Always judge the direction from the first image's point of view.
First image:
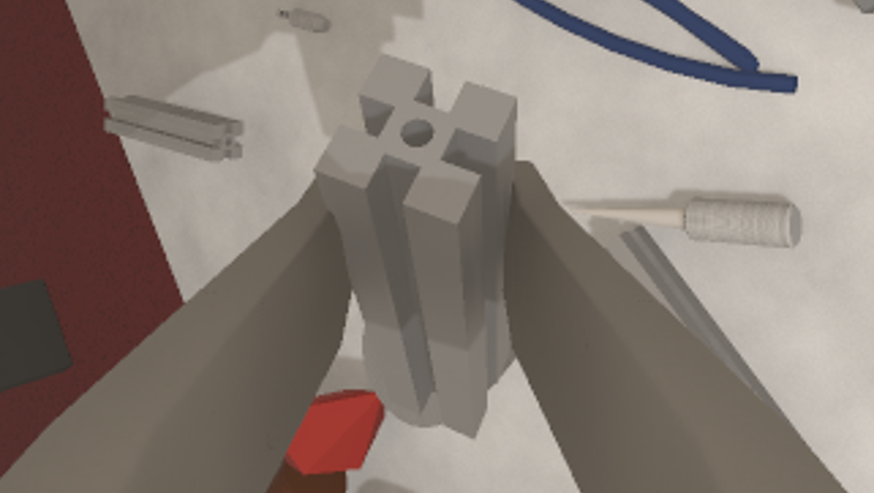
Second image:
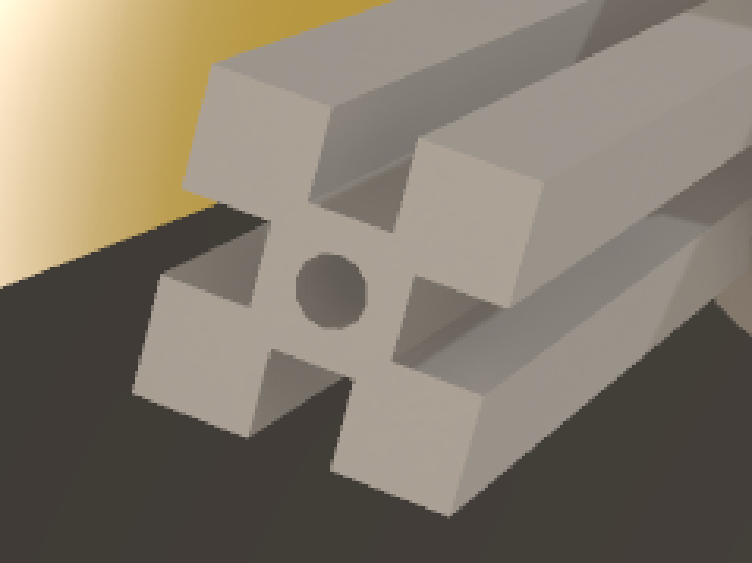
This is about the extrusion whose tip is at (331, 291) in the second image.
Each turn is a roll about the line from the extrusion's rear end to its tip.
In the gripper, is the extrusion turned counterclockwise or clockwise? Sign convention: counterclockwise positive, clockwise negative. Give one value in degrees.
-23.4
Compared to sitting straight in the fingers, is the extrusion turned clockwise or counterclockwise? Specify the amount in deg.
23.4° clockwise
